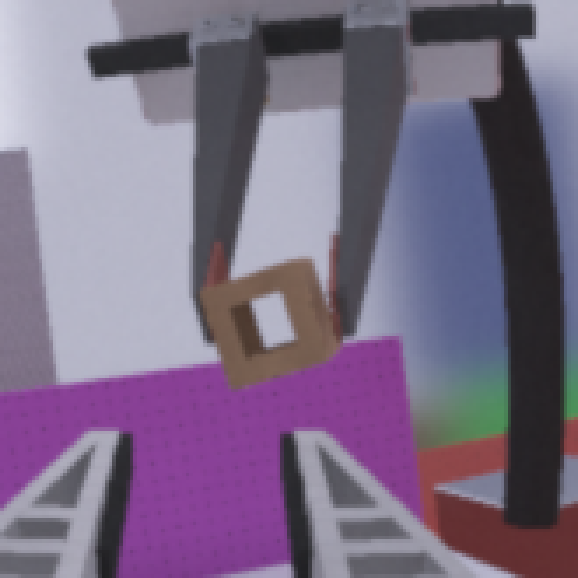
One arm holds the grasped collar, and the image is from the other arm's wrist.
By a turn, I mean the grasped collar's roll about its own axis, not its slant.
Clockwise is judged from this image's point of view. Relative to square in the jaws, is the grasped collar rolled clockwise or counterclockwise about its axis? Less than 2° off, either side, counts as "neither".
Counterclockwise
